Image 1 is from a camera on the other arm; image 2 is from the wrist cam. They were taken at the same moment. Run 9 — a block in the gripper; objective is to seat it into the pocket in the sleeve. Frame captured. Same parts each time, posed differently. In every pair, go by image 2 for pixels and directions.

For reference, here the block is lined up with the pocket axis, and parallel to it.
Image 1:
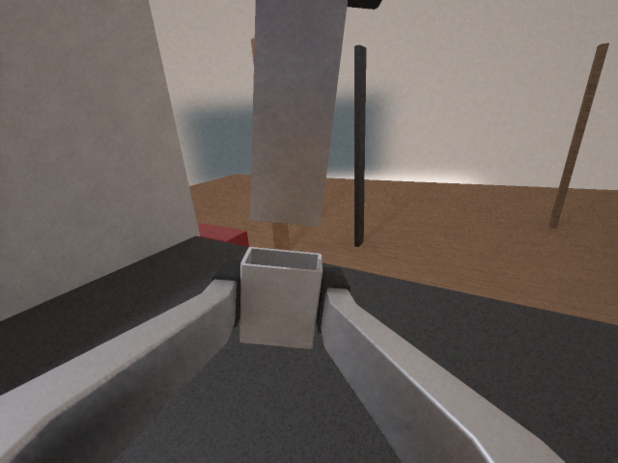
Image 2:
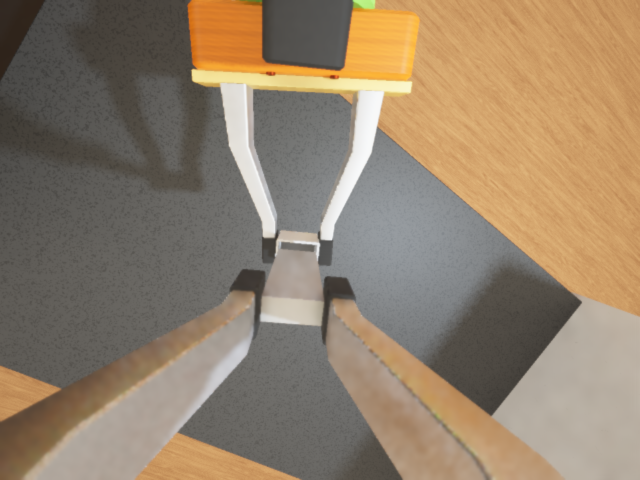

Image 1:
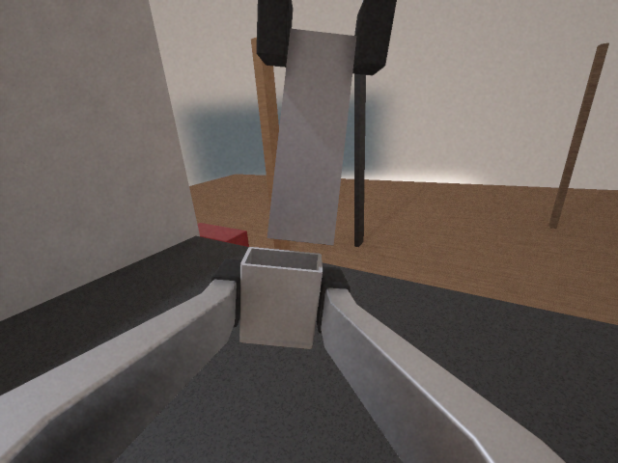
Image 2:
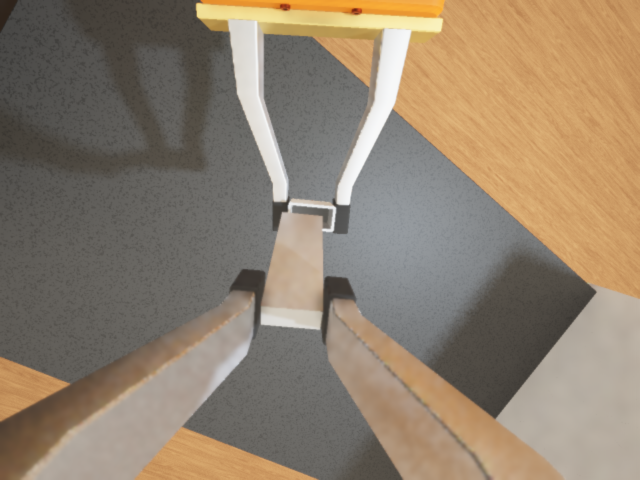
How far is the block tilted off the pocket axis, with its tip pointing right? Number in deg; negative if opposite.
3
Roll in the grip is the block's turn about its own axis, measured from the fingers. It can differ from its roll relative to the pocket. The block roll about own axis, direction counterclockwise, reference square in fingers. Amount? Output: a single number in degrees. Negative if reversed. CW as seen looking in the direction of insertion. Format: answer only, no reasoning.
0
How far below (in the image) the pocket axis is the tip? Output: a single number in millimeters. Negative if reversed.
1.7
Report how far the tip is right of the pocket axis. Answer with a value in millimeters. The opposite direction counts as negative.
-5.7
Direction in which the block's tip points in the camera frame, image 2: [0.03, -0.56, 0.83]
